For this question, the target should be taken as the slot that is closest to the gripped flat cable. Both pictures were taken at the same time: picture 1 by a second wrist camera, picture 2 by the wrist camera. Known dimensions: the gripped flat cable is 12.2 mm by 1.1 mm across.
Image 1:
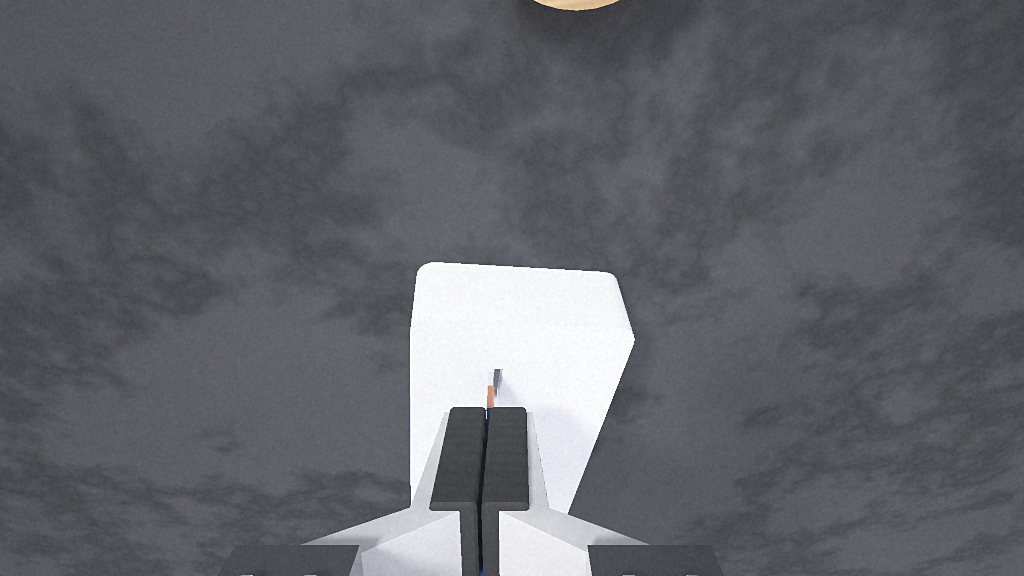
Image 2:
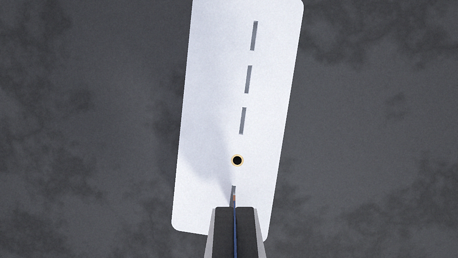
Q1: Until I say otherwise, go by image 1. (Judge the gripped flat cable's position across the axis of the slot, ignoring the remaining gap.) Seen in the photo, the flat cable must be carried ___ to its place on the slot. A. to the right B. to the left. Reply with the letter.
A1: A

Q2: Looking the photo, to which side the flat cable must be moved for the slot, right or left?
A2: Right

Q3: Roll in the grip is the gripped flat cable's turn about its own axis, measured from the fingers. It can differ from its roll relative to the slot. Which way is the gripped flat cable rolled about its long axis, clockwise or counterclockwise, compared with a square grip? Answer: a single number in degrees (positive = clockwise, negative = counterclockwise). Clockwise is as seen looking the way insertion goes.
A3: 0.0

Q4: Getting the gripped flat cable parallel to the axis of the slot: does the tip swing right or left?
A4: Left

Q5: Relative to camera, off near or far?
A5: Near

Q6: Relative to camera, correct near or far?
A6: Far

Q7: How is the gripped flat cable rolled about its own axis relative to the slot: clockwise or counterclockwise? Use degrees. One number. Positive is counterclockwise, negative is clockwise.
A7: +7.2

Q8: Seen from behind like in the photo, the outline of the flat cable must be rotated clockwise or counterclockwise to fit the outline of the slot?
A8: clockwise
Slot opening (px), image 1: (496, 387)
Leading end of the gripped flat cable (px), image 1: (491, 388)
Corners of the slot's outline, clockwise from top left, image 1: (494, 369), (502, 369), (497, 403), (489, 403)
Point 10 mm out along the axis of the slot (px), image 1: (497, 422)
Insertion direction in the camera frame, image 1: [-0.06, -0.66, 0.75]
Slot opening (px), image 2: (232, 198)
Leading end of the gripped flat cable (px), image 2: (234, 203)
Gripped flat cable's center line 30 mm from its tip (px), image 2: (234, 239)
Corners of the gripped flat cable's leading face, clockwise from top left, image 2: (232, 191), (235, 191), (235, 215), (232, 215)
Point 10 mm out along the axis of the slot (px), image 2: (230, 207)
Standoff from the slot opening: 1.8 mm
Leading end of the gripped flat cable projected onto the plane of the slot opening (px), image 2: (234, 202)
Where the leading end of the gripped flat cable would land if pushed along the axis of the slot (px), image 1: (491, 382)

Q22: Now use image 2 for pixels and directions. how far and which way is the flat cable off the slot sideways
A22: 1.2 mm right

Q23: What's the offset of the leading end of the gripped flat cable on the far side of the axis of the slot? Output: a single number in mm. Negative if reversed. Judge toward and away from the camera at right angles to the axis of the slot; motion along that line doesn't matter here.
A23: +1.8

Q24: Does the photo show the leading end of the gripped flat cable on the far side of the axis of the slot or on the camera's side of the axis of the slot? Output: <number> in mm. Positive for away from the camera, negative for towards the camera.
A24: +1.8
